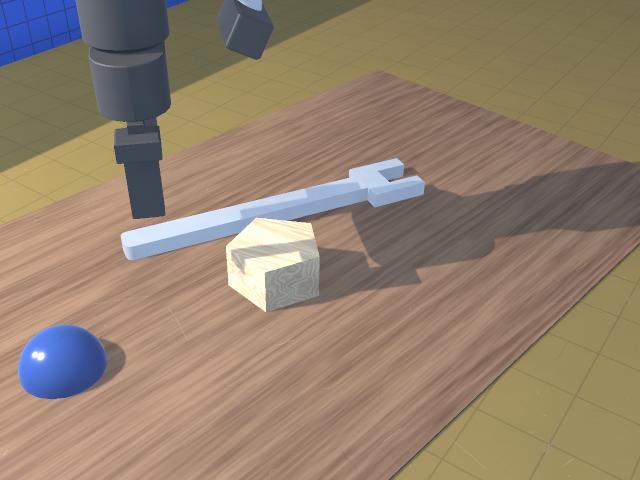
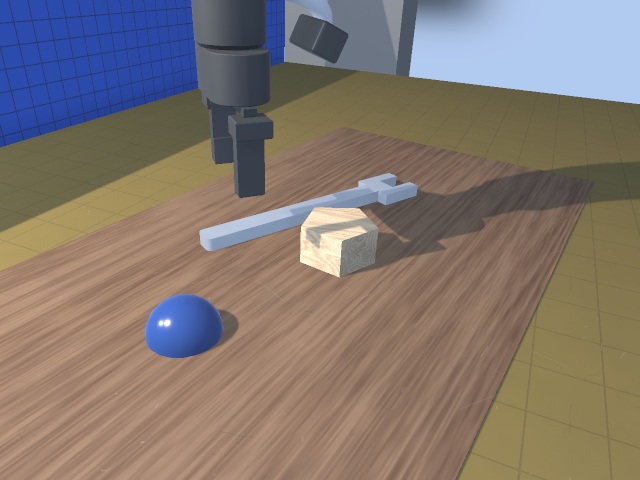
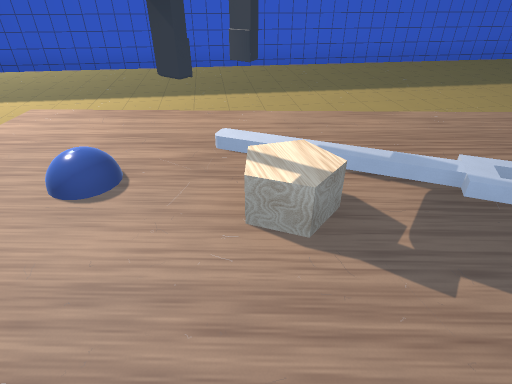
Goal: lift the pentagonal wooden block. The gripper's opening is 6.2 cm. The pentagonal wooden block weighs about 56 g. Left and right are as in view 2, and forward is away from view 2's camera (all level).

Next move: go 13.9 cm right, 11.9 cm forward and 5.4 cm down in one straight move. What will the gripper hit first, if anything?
Nothing
